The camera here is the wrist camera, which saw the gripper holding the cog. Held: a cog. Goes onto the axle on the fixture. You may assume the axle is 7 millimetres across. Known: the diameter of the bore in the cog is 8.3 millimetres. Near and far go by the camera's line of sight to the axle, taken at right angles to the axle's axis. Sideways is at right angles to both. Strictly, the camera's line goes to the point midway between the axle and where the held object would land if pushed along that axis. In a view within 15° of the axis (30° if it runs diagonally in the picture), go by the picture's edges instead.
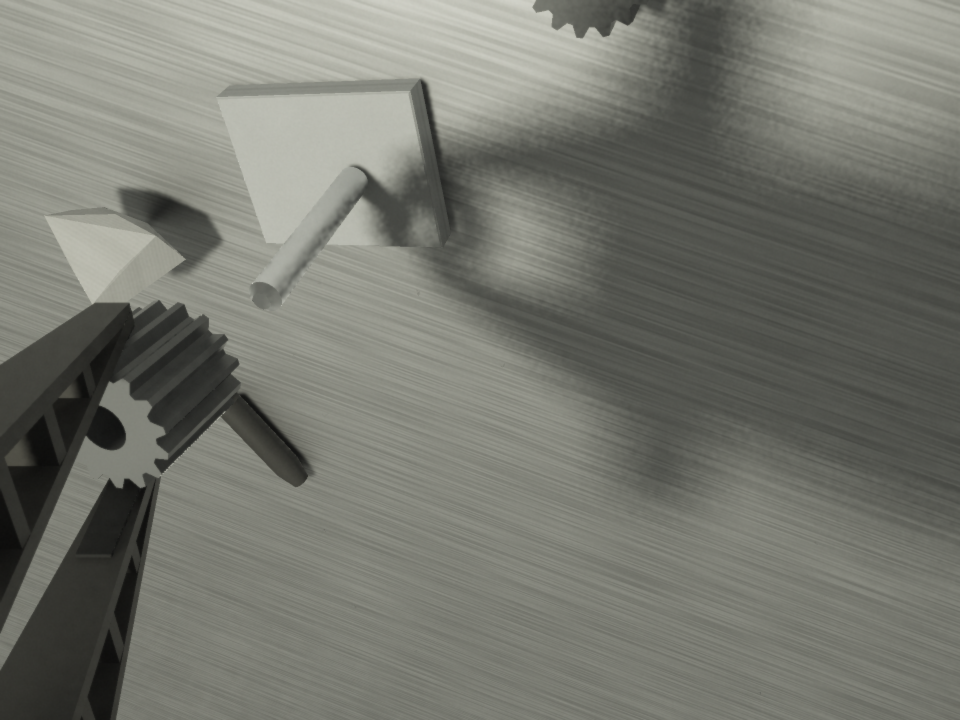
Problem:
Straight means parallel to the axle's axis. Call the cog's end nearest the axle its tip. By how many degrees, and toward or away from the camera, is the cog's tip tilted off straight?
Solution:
8 degrees, away from the camera.
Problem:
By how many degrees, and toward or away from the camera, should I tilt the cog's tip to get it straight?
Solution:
8 degrees, toward the camera.
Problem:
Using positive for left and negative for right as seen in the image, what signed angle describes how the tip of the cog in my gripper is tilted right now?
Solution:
-8°
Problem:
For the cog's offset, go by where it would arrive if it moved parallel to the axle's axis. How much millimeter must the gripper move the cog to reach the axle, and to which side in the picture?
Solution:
4.7 mm to the right
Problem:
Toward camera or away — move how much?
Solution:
0.8 mm away from the camera.
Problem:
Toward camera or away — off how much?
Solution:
0.8 mm toward the camera.
